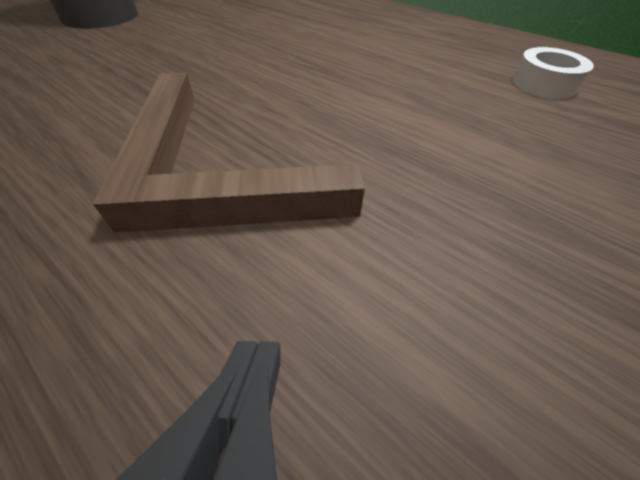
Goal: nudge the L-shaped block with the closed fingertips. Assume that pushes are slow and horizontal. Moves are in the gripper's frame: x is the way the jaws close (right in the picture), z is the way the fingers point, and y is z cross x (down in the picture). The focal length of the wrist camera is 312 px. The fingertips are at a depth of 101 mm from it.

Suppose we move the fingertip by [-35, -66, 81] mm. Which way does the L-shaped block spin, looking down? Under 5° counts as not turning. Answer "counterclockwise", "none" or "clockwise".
counterclockwise

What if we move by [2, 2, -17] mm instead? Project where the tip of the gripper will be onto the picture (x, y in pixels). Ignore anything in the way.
[253, 394]
